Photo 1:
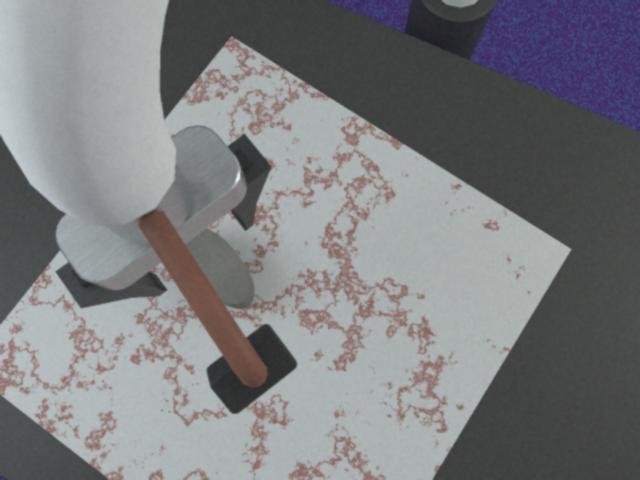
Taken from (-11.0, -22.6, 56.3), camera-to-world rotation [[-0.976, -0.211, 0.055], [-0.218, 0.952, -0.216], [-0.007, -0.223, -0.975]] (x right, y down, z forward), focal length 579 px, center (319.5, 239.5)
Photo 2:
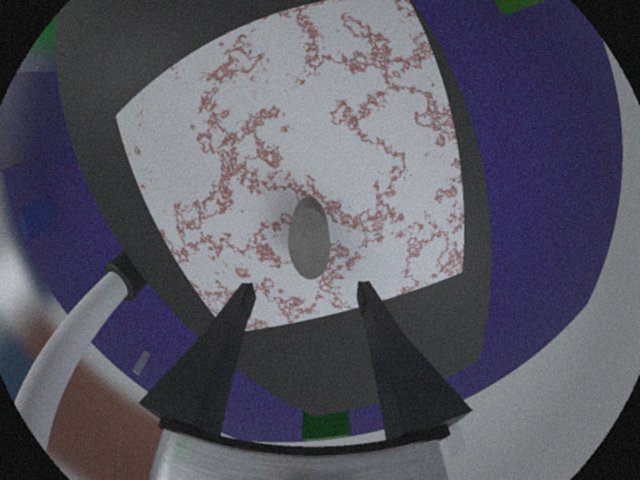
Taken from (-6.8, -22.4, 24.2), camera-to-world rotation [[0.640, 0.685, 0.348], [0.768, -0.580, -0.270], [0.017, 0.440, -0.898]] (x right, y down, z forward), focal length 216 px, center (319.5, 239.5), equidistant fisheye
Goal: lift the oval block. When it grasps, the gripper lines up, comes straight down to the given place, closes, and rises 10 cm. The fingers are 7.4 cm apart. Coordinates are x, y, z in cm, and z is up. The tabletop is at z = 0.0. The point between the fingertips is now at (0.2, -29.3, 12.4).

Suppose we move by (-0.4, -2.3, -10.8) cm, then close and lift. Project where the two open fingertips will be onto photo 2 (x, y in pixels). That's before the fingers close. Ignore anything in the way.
(261, 239) and (323, 238)

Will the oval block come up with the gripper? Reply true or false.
false

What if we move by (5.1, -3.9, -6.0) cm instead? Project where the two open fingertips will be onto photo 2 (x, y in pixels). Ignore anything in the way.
(278, 300) and (345, 299)

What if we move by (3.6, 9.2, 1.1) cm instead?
(394, 260) and (482, 255)

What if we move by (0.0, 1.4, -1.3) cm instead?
(270, 270) and (369, 268)

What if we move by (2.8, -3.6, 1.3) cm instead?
(250, 340) and (341, 341)

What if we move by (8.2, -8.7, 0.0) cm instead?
(263, 370) and (331, 371)

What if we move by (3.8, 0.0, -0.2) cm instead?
(291, 316) and (381, 313)

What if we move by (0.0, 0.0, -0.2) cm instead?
(255, 288) and (356, 287)

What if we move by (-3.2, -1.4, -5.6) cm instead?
(235, 237) and (313, 236)
